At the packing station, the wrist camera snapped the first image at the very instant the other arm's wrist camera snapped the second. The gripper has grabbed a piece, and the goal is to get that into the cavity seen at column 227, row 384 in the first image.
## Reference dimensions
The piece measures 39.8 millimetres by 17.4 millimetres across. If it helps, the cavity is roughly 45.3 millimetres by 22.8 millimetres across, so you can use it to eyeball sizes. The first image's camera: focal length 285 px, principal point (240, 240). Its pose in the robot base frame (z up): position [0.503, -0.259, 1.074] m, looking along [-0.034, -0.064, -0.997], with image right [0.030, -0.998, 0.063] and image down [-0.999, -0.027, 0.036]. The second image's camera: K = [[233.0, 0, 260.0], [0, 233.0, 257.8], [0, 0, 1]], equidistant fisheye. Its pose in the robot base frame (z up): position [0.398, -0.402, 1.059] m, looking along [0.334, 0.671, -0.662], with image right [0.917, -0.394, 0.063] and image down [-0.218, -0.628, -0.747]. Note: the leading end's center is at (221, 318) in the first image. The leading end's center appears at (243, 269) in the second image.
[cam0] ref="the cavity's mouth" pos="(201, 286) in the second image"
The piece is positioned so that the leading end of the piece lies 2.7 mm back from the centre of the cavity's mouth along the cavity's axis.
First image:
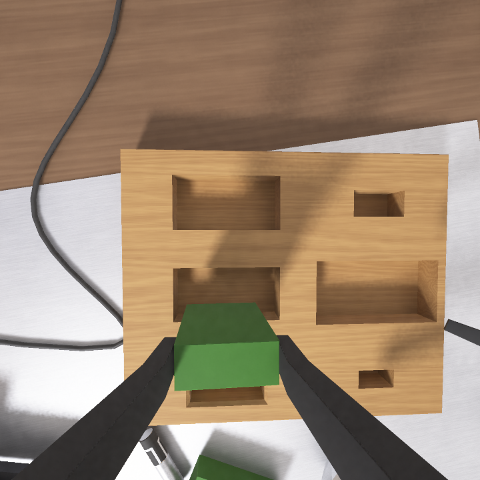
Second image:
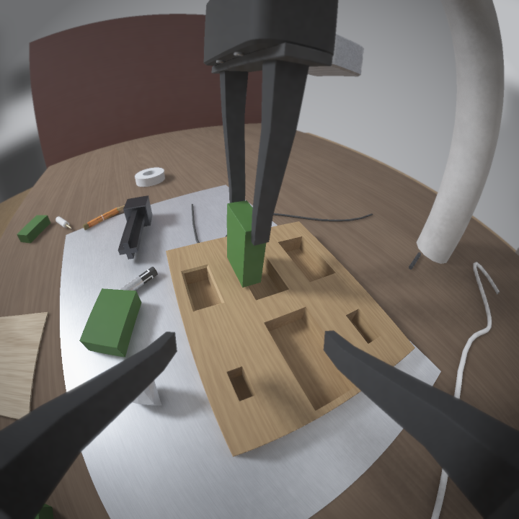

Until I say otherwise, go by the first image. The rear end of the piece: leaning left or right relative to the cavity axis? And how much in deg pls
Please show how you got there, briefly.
Leading end at (221, 318)
50 mm back along its center line: (226, 354)
If it were straight, that would be at (221, 355)
The difference has a component of 5.2 px right
At about 2.44 px/mm, that's 5.2 / 2.44 = 2.1 mm
Its rear end leans asin(2.1 / 50) = 2° that way, so its leading end points left
Final answer: 2° right
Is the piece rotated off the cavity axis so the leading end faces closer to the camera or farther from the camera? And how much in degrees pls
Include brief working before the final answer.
If it were straight, the piece would be seen about 17° from end-on
It's seen about 17° from end-on
Its rear end leans 17 - 17 = 0°
Final answer: 0°
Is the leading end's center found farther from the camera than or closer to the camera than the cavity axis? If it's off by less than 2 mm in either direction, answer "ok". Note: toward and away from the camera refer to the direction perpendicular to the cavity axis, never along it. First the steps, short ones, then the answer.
The first image: leading end at (221, 318), cavity at (227, 384)
The second image: leading end at (243, 269), cavity at (201, 286)
Let g be the gap along the axis, d the offset away from the first image's camera, and s the offset to the right in the first image
s ≈ -2.7 mm
In the first image it looks -34.8 mm out along the axis: 0.48 g + 0.87 d + 0.01 s = -34.8
In the second image it looks 8.1 mm out along the axis: 0.67 g - 0.11 d - 0.73 s = 8.1
Solving: g = 2.4 mm, d = -41.3 mm
Final answer: Closer
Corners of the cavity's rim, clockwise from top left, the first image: (189, 366), (264, 364), (264, 401), (189, 404)
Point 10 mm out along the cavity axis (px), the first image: (227, 393)
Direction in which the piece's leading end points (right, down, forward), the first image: [-0.10, -0.03, 0.99]
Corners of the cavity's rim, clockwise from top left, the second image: (183, 272), (206, 266), (221, 301), (194, 309)
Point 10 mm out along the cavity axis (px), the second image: (199, 278)
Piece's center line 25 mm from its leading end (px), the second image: (244, 249)
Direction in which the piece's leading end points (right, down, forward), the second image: [-0.09, 0.72, 0.69]
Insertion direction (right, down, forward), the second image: [-0.06, 0.75, 0.66]
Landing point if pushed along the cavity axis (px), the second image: (243, 271)
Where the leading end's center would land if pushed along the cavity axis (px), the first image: (221, 316)
